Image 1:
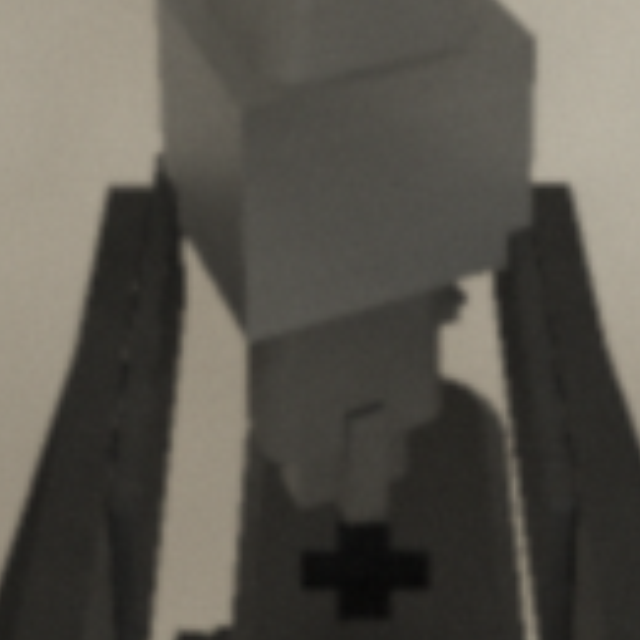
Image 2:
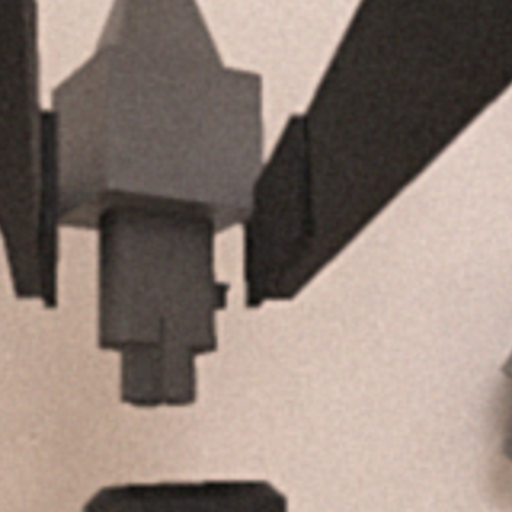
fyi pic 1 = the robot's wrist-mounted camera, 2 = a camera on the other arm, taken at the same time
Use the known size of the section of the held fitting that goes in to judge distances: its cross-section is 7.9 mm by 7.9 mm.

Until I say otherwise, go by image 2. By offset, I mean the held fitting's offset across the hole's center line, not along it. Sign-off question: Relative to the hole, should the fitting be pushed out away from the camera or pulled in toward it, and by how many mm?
Out away from the camera, 1.4 mm

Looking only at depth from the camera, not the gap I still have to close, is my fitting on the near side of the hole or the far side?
It's on the near side.

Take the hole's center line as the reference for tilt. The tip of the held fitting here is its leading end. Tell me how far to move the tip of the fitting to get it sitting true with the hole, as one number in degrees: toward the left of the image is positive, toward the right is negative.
-1.5°

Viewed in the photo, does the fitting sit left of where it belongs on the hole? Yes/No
Yes
